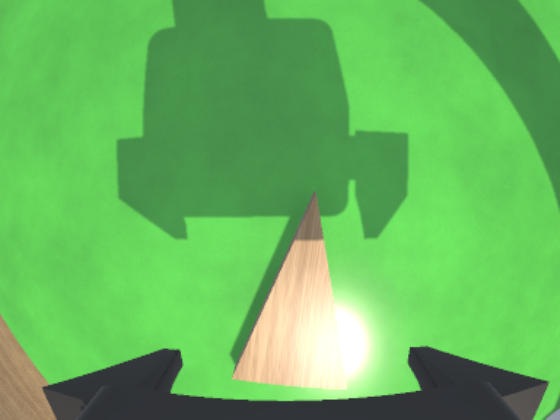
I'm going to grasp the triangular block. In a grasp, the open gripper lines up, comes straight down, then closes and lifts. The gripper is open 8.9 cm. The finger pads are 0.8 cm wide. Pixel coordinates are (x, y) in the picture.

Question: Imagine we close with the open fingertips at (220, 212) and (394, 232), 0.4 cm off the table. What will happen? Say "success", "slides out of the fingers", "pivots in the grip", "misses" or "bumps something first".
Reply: success
